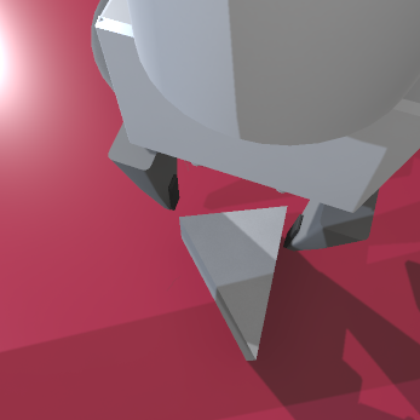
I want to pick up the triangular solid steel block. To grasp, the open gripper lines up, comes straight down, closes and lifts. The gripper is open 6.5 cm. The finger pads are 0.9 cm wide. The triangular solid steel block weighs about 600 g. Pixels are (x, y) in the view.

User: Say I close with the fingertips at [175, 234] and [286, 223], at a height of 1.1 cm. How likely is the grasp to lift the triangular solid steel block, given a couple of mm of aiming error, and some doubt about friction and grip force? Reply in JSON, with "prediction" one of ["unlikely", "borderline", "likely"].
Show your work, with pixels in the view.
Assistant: Way in: clear.
The fingers overlap it by 2.6 cm from their tips.
Width at the pads: 5.6 cm
Once gripped, the pads press on it head-on.
Weight: about 600 g
Center of mass: [236, 265], 2.4 cm horizontally from the middle of where it's gripped
The pads can hold that.
Answer: {"prediction": "likely"}
